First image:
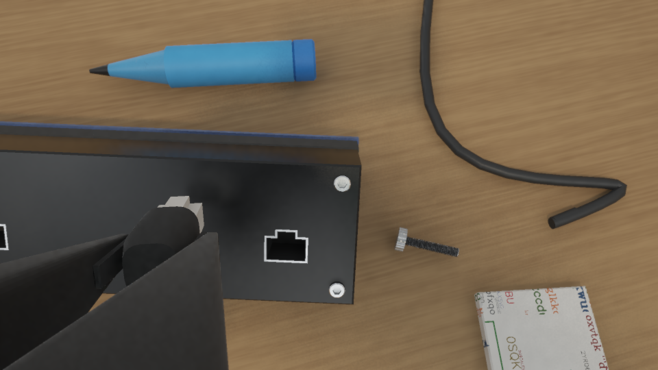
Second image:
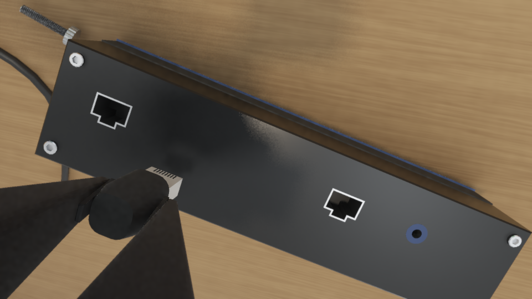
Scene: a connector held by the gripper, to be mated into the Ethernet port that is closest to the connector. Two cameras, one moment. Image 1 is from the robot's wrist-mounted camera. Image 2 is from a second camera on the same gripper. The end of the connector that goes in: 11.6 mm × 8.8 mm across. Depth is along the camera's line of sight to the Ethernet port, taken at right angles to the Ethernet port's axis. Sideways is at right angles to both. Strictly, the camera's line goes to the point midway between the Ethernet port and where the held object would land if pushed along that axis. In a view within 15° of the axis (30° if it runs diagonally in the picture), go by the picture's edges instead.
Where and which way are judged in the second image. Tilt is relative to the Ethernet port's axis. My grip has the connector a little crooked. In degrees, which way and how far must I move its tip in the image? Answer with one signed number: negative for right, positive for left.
7°

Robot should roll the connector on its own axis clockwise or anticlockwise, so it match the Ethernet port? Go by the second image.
clockwise

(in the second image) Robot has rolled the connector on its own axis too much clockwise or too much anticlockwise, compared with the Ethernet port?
anticlockwise

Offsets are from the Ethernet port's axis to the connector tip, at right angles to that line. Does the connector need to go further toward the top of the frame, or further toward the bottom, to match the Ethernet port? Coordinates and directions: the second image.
Further toward the top

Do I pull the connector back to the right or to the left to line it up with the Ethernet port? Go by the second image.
left

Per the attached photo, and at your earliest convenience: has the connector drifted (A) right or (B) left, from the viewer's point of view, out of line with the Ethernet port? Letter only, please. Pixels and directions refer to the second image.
A

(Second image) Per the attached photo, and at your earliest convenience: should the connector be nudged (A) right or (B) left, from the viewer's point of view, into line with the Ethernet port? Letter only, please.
B

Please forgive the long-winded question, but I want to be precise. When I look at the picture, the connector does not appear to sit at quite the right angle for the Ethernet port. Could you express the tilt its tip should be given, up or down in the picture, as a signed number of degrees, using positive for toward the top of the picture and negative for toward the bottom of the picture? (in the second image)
+4°
